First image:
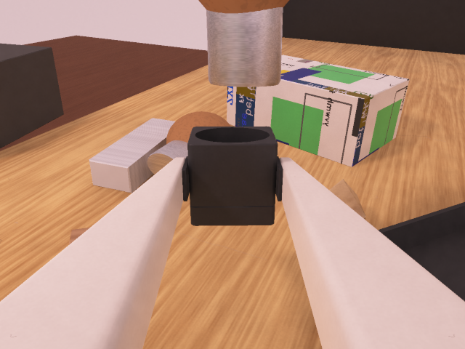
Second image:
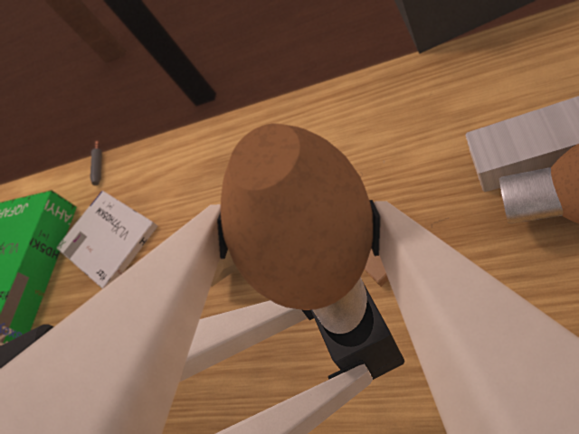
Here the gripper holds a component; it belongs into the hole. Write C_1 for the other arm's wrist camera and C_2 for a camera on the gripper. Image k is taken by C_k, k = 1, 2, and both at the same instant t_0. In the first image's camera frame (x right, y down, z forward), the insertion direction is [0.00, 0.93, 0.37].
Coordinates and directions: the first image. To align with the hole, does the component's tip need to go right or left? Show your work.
Tip at (244, 83), hole at (232, 134)
Gap along the axis ≈ 17.6 mm
Pushed straight in, it lands at (243, 133)
Its miss has a component of 11.2 px right
Scale that way ≈ 2.79 px/mm
Offset = 11.2 / 2.79 = 4.0 mm
Answer: Left

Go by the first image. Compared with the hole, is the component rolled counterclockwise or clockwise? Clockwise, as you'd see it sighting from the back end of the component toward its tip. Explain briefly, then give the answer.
Across its tip, its midline runs from (211, 82) to (277, 84)
Matched to the hole, that would run from (209, 84) to (278, 83)
So it's rolled about 20° clockwise
Answer: Clockwise

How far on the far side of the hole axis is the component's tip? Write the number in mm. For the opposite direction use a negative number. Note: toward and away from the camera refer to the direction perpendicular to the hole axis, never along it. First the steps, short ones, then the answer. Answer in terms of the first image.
The first image: tip at (244, 83), hole at (232, 134)
The second image: tip at (341, 300), hole at (345, 314)
Let g be the gap along the axis, d the offset away from the first image's camera, and s the offset to the right in the first image
s ≈ 4.0 mm
In the first image it looks 17.4 mm out along the axis: 0.96 g + 0.27 d = 17.4
In the second image it looks 1.2 mm across the axis (right is positive): 0.99 d - 0.13 s = 1.2
Solving: g = 17.6 mm, d = 1.7 mm
Answer: 1.7

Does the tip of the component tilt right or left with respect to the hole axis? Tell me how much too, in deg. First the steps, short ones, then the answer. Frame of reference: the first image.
Tip at (244, 83)
20 mm back along its center line: (244, 21)
If it were straight, that would be at (244, 21)
The difference has a component of 0.7 px left
At about 3.07 px/mm, that's 0.7 / 3.07 = 0.2 mm
Its back end leans asin(0.2 / 20) = 1° that way, so its tip points right
Answer: Right, 1°

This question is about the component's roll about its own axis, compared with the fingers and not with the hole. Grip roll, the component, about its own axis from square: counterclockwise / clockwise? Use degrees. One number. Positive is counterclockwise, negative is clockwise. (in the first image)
0
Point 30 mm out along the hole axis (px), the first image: (232, 46)
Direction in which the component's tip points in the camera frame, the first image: [0.01, 0.94, 0.34]
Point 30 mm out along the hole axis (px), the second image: (321, 277)
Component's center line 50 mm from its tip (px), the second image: (295, 215)
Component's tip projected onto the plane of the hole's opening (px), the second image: (353, 321)
